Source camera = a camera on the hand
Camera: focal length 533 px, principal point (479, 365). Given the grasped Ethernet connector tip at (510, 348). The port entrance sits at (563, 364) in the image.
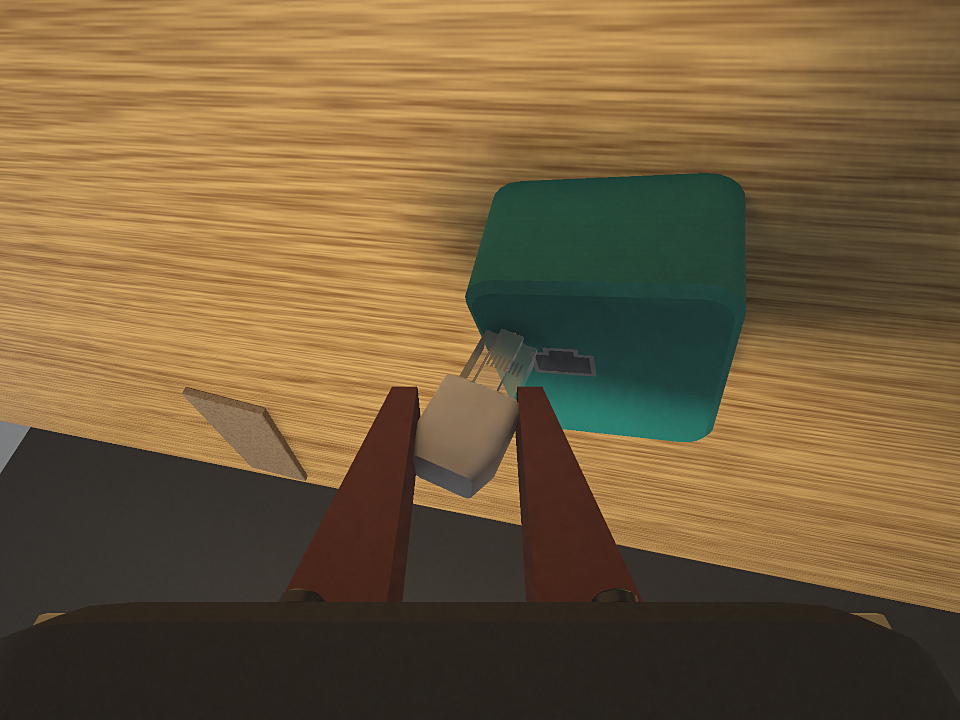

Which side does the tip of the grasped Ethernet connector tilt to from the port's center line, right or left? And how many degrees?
right, 11 degrees
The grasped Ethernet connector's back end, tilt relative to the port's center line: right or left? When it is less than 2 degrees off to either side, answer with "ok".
left
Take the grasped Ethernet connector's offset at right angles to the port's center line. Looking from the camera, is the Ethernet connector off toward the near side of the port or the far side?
Near side
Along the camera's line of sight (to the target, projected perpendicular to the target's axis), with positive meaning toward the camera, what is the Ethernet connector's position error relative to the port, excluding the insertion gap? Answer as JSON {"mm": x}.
{"mm": 8}
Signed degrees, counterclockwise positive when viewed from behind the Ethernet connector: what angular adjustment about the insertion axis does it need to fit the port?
+15
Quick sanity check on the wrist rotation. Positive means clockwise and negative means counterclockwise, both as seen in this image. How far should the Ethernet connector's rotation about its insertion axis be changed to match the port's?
-15°
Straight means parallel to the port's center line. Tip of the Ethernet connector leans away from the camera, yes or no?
Yes
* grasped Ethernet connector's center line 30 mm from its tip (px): (448, 465)
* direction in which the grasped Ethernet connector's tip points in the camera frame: [0.41, -0.73, 0.55]
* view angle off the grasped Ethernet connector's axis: 53 degrees
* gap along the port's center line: 3 mm
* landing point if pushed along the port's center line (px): (512, 336)
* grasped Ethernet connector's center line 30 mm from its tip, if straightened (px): (479, 483)
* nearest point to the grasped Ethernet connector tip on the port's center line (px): (561, 375)
